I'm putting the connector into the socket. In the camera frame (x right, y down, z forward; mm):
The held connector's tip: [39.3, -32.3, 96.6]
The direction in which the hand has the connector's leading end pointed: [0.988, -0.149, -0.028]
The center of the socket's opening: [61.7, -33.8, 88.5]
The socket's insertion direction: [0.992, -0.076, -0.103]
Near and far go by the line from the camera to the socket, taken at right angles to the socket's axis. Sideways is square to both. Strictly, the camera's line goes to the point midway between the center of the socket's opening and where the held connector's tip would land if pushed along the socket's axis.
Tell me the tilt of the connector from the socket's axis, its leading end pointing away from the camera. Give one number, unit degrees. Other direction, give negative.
5.3
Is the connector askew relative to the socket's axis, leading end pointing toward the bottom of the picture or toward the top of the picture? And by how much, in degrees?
2.8° up
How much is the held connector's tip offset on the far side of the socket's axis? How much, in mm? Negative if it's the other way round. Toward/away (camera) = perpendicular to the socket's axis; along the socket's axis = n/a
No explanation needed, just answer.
5.6
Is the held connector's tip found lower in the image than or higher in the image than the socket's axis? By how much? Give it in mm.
1.5 mm lower
